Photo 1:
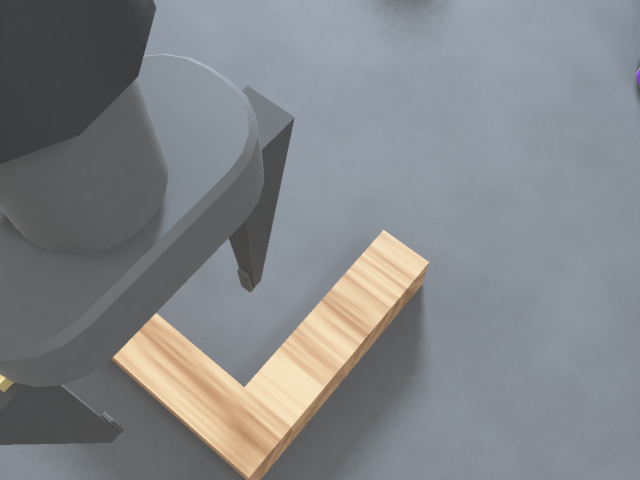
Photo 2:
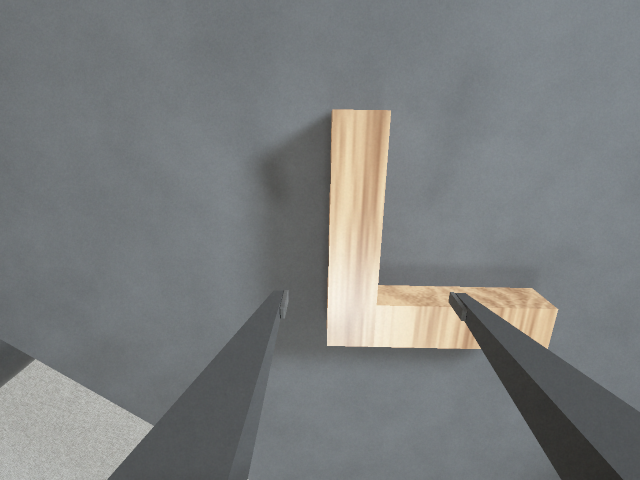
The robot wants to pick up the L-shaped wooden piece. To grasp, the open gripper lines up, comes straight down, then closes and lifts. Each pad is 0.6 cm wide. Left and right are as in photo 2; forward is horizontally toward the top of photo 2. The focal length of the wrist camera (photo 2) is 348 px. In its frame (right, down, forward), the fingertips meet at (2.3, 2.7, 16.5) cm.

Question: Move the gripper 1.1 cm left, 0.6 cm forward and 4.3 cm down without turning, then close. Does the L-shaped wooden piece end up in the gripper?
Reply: Yes.
